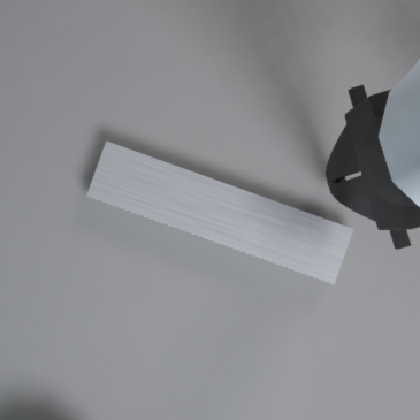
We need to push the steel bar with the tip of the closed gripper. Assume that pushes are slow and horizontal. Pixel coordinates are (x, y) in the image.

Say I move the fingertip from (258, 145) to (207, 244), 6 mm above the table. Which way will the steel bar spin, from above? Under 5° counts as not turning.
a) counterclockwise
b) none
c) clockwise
c
